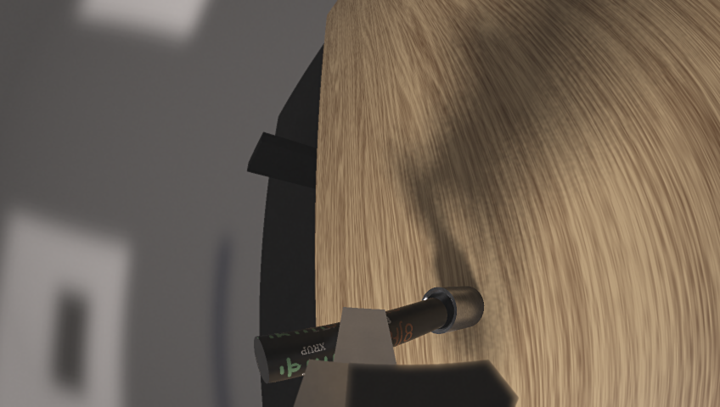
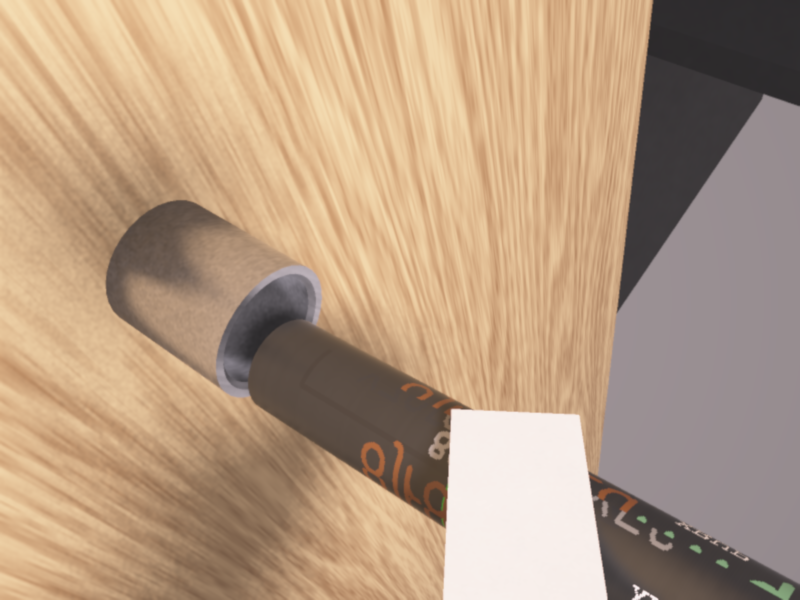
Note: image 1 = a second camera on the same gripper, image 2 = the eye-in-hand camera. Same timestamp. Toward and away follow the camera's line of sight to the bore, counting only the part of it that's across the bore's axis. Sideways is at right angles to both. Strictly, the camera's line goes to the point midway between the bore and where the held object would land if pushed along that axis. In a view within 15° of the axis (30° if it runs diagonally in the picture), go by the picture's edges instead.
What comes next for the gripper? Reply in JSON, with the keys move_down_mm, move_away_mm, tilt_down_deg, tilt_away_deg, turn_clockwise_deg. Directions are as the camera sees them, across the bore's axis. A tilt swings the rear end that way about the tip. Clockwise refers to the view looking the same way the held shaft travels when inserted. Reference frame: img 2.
{"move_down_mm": -4.2, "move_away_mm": 2.6, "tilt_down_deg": 2, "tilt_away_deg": 9, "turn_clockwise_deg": 0}
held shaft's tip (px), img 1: (434,313)
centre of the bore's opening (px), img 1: (437,310)
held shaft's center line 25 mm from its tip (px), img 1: (407,323)
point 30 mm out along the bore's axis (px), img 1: (405,313)
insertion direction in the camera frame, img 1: [0.82, 0.20, 0.53]
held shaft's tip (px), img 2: (286,365)
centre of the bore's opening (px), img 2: (272,332)
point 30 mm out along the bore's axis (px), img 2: (377,399)
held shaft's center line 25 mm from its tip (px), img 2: (372,416)
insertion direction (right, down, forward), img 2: [-0.79, -0.44, 0.43]
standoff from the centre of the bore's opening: 9 mm
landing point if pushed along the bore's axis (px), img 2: (255,345)
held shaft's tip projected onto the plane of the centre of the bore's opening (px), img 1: (442,312)
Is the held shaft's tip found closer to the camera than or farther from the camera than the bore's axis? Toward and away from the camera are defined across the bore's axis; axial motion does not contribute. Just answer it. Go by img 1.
closer
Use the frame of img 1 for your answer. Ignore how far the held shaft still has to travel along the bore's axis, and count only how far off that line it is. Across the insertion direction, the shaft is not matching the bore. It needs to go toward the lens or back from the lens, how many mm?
Back from the lens, 5 mm.
